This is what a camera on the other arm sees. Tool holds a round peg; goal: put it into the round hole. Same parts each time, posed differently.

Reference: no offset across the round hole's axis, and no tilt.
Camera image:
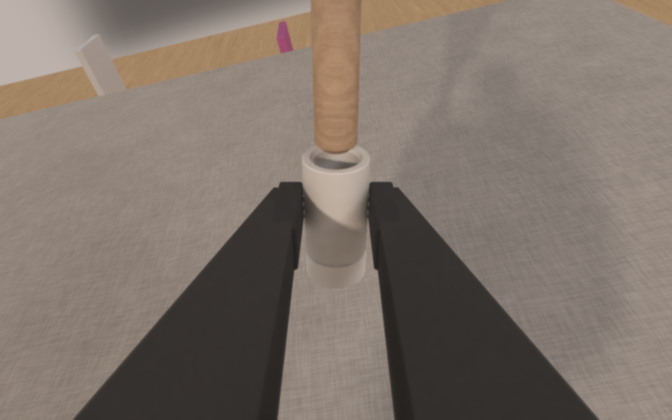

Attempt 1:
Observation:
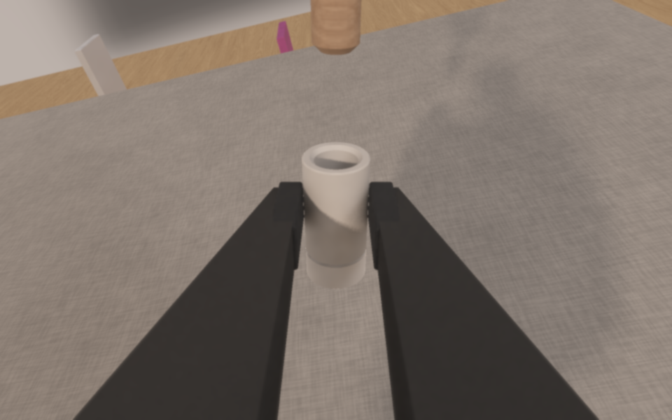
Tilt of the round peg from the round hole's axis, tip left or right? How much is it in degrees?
0°
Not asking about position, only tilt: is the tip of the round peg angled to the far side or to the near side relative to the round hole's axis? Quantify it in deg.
0°
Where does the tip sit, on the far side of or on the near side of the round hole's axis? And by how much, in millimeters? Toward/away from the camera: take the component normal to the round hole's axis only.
0 mm
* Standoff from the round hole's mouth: 30 mm

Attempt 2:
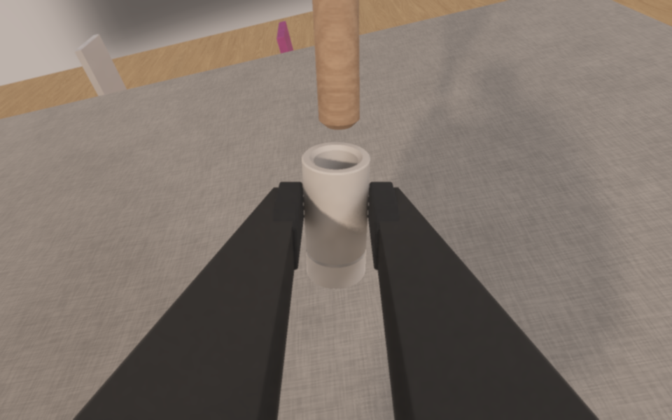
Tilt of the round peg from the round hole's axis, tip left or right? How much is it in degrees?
Right, 2°
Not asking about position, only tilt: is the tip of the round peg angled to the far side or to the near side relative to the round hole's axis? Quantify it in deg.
Near side, 3°
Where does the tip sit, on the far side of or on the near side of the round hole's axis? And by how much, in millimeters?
Far side, 9 mm
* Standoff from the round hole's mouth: 6 mm

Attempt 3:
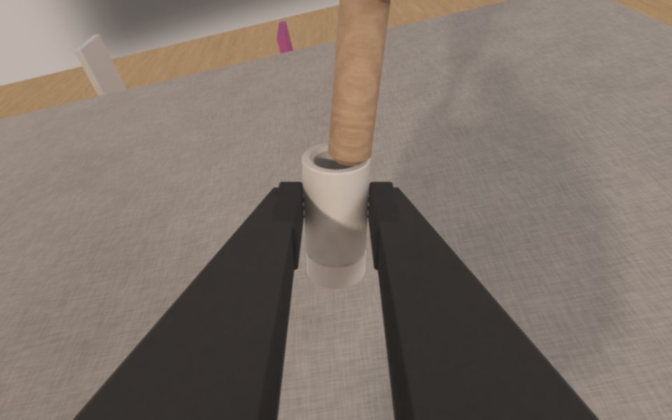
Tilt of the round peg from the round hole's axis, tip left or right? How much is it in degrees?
Left, 5°
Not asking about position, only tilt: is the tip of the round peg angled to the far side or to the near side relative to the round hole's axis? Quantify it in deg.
Near side, 4°
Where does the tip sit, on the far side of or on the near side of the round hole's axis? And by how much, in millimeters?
Near side, 3 mm
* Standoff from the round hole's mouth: 1 mm

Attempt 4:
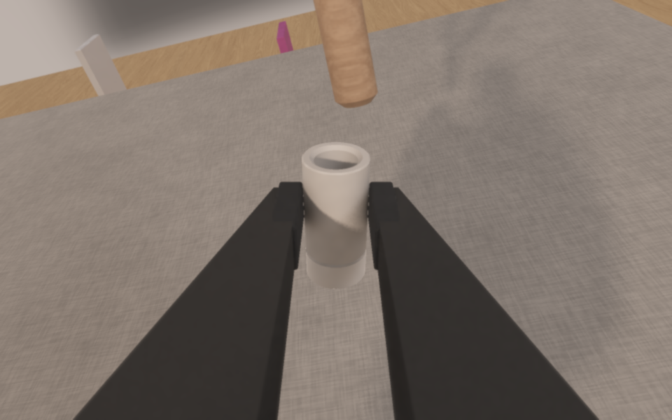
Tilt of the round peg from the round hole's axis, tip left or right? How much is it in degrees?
Right, 12°
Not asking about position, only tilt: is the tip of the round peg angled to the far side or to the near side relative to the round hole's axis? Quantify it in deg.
Near side, 7°
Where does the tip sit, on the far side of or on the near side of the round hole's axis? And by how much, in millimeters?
Far side, 4 mm
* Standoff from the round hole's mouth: 14 mm

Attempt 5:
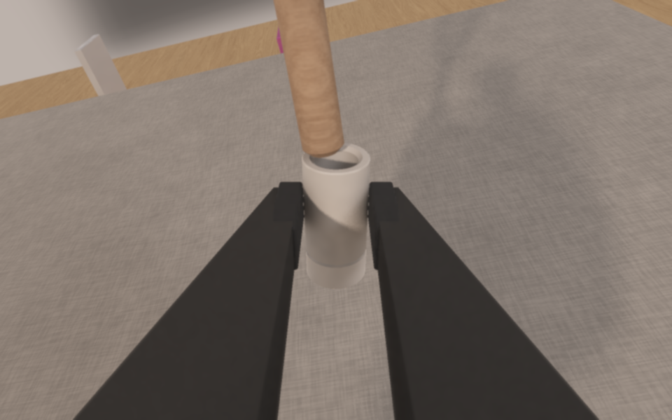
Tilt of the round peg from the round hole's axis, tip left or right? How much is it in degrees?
Right, 8°
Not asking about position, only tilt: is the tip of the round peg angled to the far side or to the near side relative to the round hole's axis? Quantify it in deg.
Near side, 4°
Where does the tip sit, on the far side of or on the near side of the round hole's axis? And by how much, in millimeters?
0 mm
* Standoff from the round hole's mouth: 2 mm

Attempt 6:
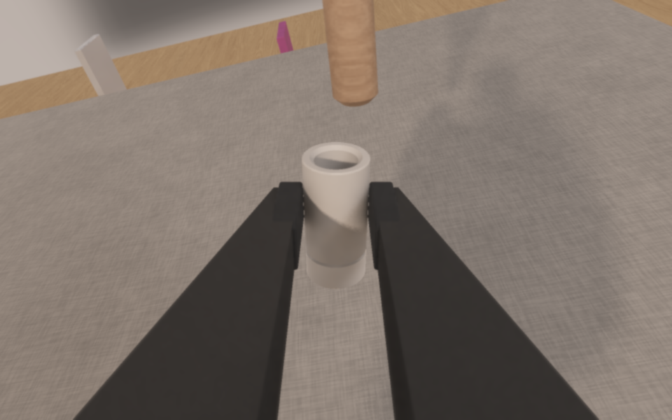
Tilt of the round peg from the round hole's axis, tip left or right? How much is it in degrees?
Right, 6°
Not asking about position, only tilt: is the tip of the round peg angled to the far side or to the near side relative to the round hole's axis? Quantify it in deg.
0°
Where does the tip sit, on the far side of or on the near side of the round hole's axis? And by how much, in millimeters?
0 mm
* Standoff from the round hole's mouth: 17 mm
